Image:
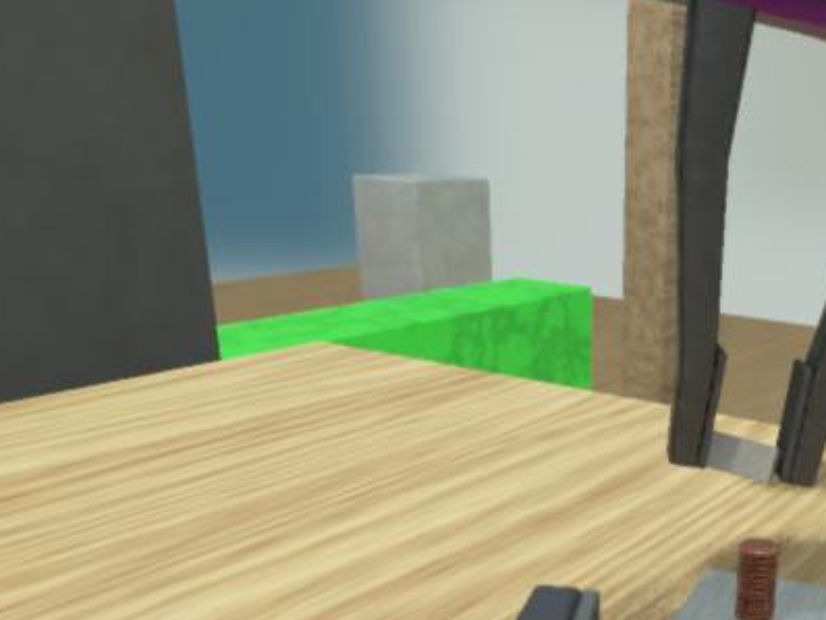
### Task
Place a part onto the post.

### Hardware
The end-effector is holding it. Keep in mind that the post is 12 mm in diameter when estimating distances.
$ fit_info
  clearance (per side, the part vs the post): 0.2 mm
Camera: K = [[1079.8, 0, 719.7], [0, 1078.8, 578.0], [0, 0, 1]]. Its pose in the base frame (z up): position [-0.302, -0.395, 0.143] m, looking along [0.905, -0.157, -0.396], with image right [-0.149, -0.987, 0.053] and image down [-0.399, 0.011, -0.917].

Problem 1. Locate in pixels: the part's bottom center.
(736, 475)

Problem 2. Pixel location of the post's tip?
(759, 544)

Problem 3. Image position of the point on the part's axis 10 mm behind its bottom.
(746, 440)

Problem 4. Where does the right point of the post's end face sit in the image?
(779, 546)

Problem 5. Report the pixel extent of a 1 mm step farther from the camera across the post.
1.3

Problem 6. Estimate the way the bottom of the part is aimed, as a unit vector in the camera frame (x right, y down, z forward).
[-0.26, 0.96, 0.11]

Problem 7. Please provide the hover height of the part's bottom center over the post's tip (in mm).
20.4

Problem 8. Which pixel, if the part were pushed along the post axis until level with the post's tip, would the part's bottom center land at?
(732, 542)

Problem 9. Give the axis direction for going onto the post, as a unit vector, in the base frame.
[0.00, 0.00, -1.00]

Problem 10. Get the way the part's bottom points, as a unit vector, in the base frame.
[-0.24, 0.25, -0.94]

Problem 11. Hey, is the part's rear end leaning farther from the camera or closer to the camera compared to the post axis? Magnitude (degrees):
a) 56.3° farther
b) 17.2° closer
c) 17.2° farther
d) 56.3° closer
c

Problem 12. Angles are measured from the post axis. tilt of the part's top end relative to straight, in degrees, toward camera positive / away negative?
-17.2°

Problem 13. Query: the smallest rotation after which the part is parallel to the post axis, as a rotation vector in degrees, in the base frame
[-15, -14, 0]

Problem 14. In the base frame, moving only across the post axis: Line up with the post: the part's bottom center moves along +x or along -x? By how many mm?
1.9 mm -x

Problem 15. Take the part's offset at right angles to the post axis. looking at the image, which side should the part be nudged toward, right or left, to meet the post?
right

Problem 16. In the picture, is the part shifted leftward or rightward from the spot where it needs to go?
It's shifted leftward.

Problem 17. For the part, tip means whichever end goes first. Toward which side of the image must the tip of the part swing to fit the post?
Right

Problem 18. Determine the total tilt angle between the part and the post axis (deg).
20.7
